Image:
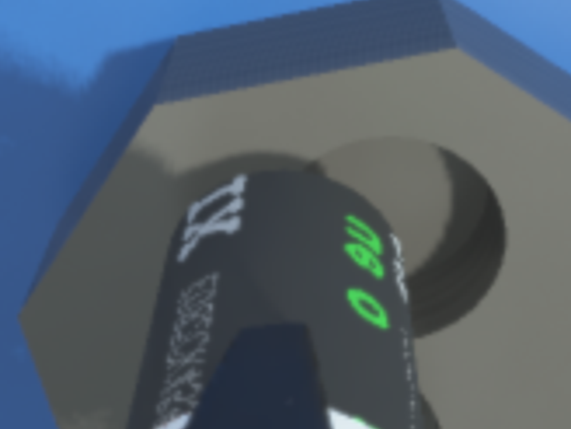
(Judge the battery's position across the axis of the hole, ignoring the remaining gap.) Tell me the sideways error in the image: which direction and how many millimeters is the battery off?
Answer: Left, 14.6 mm
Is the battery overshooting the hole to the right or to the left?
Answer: left
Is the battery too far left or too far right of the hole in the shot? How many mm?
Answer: Left, 14.6 mm
